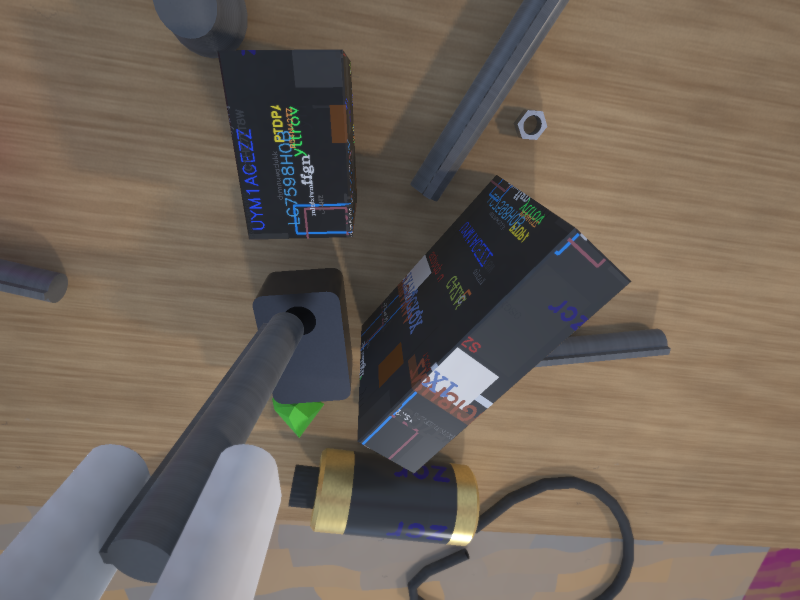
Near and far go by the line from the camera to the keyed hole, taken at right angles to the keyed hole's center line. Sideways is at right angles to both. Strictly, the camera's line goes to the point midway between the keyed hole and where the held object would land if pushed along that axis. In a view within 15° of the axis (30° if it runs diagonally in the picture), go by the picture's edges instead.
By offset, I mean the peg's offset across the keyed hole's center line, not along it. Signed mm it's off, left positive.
3.6 mm
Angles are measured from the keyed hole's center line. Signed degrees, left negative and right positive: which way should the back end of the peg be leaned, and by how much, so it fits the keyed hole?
+7°
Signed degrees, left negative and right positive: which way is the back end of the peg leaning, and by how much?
-7°
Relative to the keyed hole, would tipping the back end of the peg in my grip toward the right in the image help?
Yes
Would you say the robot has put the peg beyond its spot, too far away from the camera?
No
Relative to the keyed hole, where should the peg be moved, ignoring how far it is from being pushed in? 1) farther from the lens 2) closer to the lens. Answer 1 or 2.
1
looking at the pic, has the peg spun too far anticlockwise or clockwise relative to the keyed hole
clockwise
